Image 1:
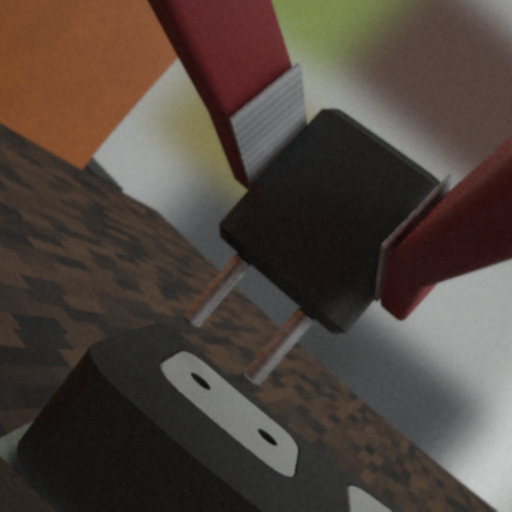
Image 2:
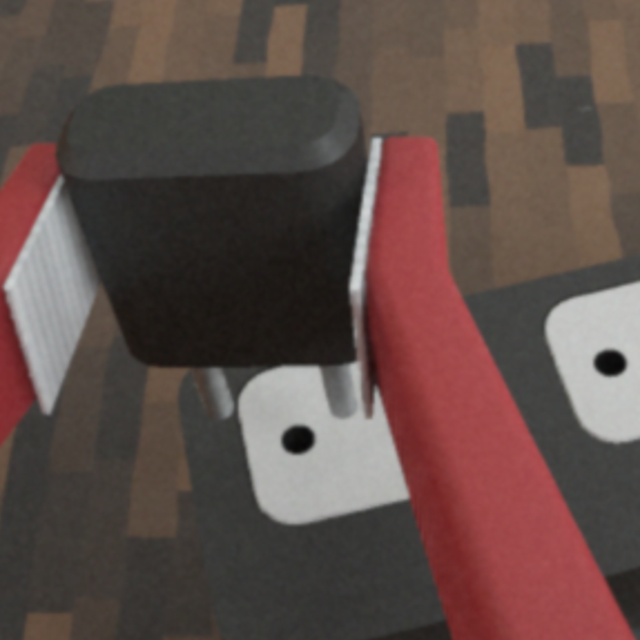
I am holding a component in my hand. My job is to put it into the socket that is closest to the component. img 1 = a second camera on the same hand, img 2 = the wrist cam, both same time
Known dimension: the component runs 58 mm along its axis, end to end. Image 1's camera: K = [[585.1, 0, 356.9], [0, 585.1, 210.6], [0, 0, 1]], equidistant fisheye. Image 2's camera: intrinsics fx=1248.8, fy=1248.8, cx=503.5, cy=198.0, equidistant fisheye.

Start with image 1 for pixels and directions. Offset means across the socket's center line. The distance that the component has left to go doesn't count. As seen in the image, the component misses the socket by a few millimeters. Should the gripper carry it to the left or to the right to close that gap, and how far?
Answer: To the right, 11 mm

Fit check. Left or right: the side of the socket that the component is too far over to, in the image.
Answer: Left

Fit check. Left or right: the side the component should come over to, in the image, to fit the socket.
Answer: Right

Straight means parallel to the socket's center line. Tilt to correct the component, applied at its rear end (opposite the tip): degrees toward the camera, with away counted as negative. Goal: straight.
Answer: 4°

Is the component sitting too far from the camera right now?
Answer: Yes

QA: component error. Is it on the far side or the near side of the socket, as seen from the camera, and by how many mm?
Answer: Far side, 1 mm

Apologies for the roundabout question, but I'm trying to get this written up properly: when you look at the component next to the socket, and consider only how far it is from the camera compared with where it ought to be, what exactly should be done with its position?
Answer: Move it closer to the camera
